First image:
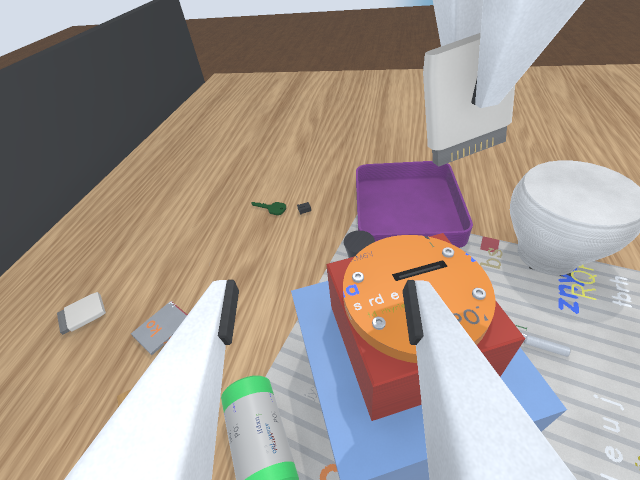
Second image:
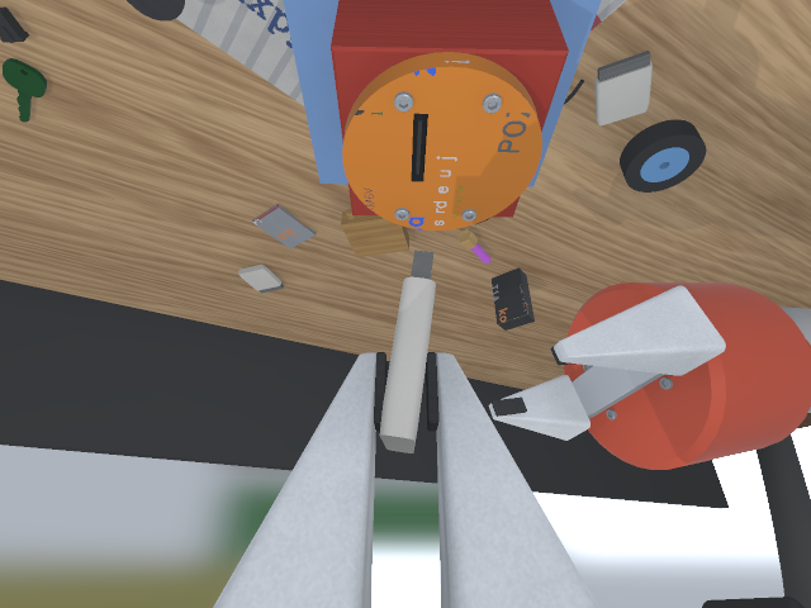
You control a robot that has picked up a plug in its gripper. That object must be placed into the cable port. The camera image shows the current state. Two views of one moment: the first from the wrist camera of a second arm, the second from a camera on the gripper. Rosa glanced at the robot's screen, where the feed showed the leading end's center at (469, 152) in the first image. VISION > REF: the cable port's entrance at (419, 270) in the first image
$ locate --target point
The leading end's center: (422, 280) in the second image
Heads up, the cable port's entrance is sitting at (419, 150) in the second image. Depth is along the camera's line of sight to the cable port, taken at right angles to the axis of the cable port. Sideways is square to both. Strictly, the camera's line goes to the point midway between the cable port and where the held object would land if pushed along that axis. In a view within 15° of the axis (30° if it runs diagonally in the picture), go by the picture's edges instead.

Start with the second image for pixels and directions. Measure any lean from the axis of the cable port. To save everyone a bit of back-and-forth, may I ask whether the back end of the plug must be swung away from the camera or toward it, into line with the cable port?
Toward
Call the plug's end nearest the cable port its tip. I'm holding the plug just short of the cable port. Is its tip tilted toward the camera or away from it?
Toward the camera.
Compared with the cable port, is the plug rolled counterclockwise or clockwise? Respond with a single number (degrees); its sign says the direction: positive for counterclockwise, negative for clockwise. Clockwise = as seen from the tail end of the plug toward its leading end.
1
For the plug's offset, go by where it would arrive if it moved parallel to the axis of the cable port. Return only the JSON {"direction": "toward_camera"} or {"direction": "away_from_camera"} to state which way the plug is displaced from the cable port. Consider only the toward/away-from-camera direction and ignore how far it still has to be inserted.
{"direction": "toward_camera"}
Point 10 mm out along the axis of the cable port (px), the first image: (422, 258)
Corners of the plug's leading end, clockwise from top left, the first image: (432, 162), (498, 138), (505, 141), (438, 167)
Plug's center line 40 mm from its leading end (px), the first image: (470, 42)
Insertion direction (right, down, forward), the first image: [0.09, 0.70, 0.71]
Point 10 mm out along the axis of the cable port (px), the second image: (419, 168)
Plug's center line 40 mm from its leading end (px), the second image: (399, 440)
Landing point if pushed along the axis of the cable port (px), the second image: (418, 118)
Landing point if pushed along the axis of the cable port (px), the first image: (442, 263)
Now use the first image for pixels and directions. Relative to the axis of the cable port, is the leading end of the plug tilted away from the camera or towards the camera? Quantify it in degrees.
Towards, 2°
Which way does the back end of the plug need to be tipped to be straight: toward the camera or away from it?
The back end needs to be tipped toward the camera.
